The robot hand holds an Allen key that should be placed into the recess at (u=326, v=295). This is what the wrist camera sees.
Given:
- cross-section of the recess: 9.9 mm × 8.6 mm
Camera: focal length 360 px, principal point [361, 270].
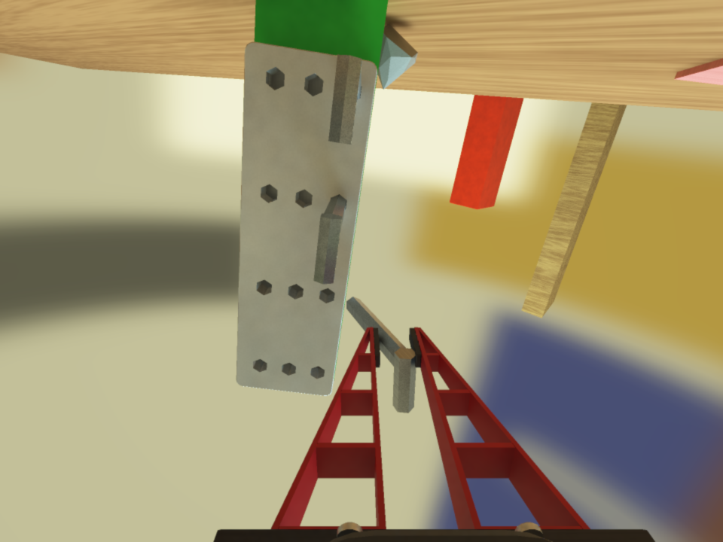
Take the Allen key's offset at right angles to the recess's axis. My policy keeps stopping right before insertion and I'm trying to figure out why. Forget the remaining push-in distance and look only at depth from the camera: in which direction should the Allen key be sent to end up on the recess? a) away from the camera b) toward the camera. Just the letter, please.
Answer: b
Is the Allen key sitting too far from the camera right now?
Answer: Yes
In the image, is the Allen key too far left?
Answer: No
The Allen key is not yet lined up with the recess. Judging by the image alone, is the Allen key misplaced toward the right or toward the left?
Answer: Toward the right
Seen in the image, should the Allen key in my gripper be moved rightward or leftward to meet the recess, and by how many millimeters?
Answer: Leftward, 15.2 mm
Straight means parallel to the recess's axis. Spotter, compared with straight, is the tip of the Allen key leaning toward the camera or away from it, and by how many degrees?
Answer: Away from the camera, 4°
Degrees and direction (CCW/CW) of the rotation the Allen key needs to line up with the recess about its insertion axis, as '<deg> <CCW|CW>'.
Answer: 8 CW
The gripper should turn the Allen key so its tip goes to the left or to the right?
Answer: So the tip goes to the right.
